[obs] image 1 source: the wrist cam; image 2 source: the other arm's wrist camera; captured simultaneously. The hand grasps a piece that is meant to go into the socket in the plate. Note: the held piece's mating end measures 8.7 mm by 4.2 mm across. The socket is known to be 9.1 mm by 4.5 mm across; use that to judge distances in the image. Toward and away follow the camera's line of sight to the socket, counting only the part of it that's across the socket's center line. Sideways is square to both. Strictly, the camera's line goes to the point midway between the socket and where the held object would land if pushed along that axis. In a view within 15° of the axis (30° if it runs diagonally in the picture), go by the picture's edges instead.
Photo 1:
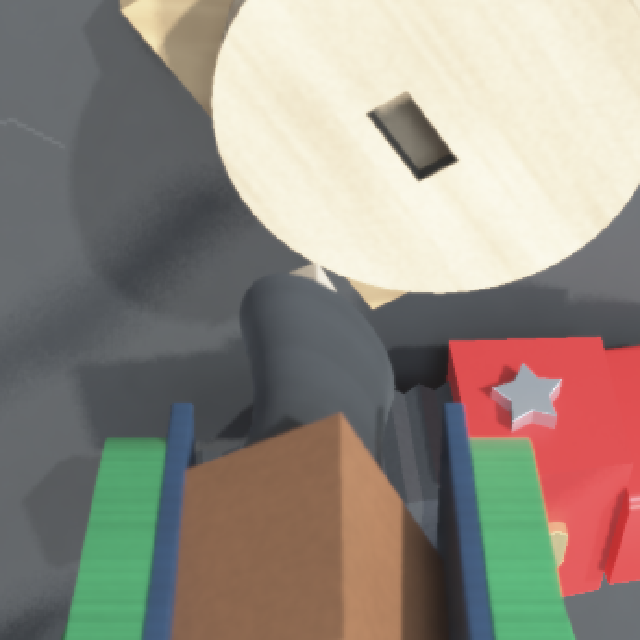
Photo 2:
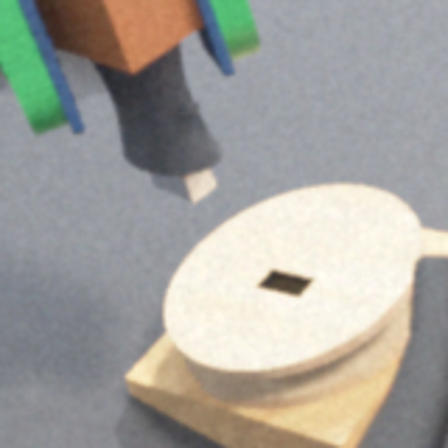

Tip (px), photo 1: (318, 305)
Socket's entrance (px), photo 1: (412, 137)
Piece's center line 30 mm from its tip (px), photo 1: (318, 584)
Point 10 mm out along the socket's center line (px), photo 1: (410, 201)
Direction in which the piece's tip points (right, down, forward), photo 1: [0.00, -0.67, 0.74]
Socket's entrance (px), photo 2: (285, 283)
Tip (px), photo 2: (185, 187)
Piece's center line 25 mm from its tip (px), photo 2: (125, 32)
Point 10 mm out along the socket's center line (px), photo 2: (263, 233)
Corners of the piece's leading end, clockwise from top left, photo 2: (156, 187), (177, 172), (214, 186), (193, 202)
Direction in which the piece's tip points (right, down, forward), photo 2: [0.20, 0.82, 0.54]
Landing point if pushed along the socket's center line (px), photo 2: (243, 308)
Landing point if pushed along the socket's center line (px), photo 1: (335, 145)
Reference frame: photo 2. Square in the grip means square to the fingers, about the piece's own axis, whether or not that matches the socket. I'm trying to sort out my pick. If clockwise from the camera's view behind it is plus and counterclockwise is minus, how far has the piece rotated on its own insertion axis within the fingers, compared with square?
-27°
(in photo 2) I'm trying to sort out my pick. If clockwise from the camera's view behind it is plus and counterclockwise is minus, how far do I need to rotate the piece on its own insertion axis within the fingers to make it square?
27°
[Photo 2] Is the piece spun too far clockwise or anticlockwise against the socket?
clockwise
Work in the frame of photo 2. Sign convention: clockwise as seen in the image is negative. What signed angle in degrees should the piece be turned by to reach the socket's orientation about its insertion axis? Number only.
8
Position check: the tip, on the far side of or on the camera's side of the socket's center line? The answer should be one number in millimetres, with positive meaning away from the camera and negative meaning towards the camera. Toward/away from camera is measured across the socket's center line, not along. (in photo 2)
-1.4
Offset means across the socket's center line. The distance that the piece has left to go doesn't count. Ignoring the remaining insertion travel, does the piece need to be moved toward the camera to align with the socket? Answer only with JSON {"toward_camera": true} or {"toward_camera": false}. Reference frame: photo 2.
{"toward_camera": false}
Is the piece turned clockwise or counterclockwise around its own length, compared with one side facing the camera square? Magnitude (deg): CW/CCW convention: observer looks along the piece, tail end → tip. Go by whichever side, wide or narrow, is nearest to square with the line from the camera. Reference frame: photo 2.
Counterclockwise, 30°
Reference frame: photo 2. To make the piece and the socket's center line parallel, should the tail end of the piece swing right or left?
Left
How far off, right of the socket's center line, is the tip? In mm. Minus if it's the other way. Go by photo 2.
-7.2
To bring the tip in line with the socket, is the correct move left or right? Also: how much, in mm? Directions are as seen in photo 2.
Right, 7.2 mm
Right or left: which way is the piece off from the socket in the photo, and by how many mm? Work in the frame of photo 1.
Left, 7.1 mm
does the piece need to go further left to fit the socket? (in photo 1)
no
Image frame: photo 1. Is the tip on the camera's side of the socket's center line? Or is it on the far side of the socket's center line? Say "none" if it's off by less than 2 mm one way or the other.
none
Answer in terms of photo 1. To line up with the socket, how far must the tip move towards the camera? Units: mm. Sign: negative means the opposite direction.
1.5
